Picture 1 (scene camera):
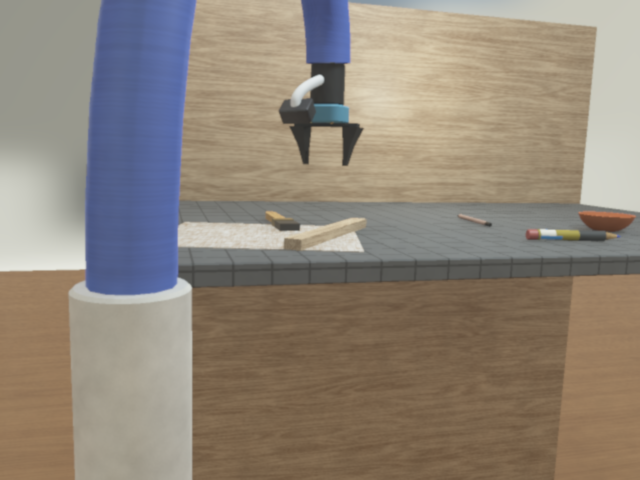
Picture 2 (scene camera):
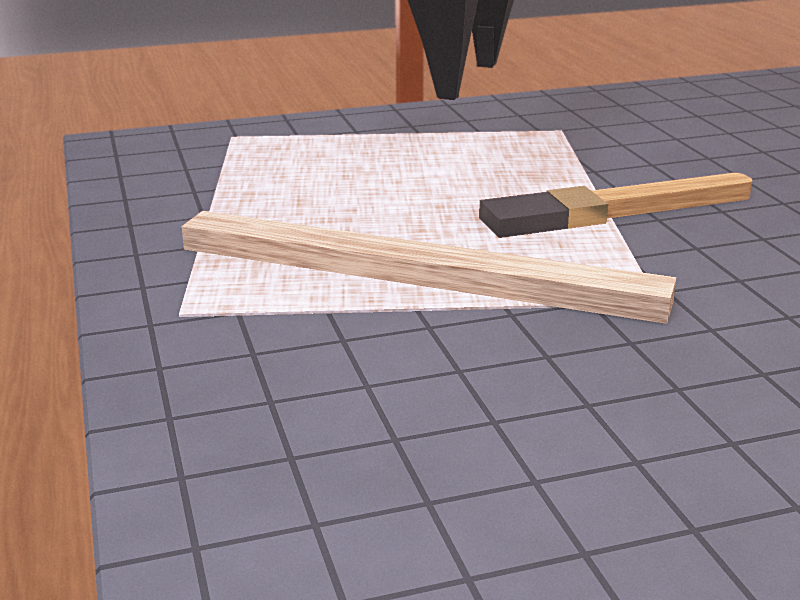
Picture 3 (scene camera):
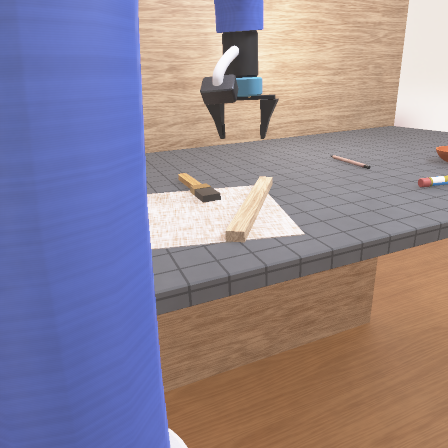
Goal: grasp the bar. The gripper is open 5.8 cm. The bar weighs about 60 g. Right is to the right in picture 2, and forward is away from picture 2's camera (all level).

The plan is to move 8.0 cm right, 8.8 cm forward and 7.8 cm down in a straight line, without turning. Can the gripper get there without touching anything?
Yes.
